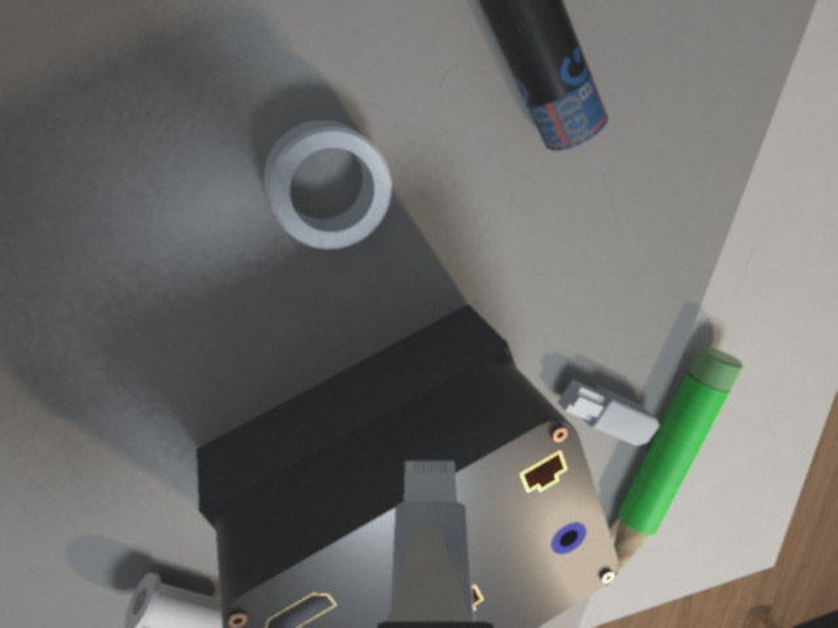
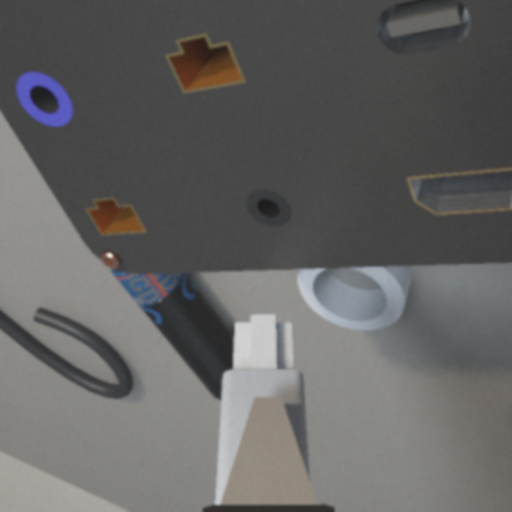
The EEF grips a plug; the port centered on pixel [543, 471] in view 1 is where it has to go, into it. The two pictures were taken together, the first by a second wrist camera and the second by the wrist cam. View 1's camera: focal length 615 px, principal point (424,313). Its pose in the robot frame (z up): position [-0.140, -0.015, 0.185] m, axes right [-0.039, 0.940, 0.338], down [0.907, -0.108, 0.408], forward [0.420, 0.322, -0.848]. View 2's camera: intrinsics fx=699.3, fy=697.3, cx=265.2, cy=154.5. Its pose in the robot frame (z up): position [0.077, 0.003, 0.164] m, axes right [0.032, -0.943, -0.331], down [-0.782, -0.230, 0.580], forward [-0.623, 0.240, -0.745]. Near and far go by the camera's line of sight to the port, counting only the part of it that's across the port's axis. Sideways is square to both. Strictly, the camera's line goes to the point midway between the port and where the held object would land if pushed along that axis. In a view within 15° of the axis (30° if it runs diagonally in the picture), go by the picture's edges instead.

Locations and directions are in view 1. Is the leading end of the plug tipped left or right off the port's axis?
Right
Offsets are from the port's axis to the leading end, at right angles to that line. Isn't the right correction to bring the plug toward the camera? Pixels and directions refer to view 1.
No
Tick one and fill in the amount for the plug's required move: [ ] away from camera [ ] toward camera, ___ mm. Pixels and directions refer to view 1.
Away from camera, 31.3 mm
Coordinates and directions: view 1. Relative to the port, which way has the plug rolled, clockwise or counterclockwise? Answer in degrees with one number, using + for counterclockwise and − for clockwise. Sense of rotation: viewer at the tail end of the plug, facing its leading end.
-20
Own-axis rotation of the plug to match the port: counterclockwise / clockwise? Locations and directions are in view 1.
Counterclockwise
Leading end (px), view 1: (429,470)
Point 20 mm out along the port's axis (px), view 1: (584,521)
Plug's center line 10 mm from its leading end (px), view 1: (430,503)
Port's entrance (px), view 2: (116,220)
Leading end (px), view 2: (263,333)
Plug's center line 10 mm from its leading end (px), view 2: (263,370)
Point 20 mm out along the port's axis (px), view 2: (65,286)
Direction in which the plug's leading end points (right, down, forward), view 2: [0.00, -0.53, 0.85]
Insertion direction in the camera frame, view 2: [0.33, -0.58, 0.74]
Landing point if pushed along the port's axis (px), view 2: (273,310)
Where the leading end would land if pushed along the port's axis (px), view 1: (420,453)
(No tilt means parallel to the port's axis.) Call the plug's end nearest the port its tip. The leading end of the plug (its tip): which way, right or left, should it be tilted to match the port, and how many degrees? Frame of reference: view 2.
Right, 15°
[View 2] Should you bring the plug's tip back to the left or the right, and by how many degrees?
The right, 15°
